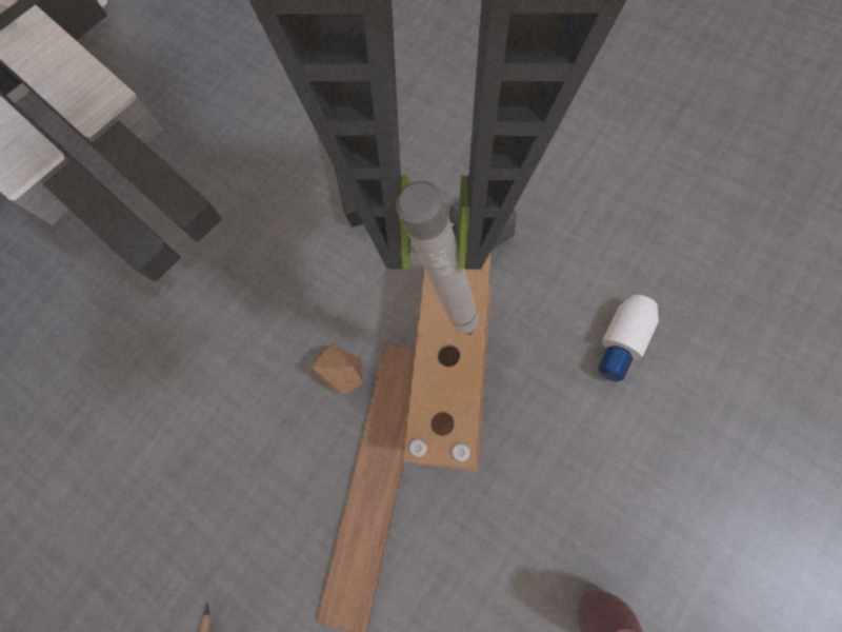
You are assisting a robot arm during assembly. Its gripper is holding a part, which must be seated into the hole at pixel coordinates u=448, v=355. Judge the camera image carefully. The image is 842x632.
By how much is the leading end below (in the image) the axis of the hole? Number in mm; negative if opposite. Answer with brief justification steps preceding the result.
Leading end at (470, 334), hole at (448, 355)
Gap along the axis ≈ 33.6 mm
Pushed straight in, it lands at (474, 356)
Its miss has a component of 1.9 px toward the bottom of the picture
Scale that way ≈ 2.45 px/mm
Offset = 1.9 / 2.45 = 0.8 mm
=> 0.8

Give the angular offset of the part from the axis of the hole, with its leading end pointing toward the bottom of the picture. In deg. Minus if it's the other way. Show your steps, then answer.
Leading end at (470, 334)
50 mm back along its center line: (448, 278)
If it were straight, that would be at (461, 281)
The difference has a component of 3.6 px toward the top of the picture
At about 3.79 px/mm, that's 3.6 / 3.79 = 0.9 mm
Its top leans asin(0.9 / 50) = 1° that way, so its leading end points toward the bottom of the picture
=> 1

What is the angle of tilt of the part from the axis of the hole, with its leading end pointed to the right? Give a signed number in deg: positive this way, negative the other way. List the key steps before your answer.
Leading end at (470, 334)
50 mm back along its center line: (448, 278)
If it were straight, that would be at (461, 281)
The difference has a component of 12.8 px to the left
At about 4.06 px/mm, that's 12.8 / 4.06 = 3.2 mm
Its top leans asin(3.2 / 50) = 4° that way, so its leading end points to the right
=> 4

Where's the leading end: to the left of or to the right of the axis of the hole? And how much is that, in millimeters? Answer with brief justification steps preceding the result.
Leading end at (470, 334), hole at (448, 355)
Gap along the axis ≈ 33.6 mm
Pushed straight in, it lands at (474, 356)
Its miss has a component of 25.3 px to the right
Scale that way ≈ 2.51 px/mm
Offset = 25.3 / 2.51 = 10.1 mm
=> right, 10.1 mm
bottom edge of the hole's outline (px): (448, 367)
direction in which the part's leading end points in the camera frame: [0.20, 0.31, 0.93]
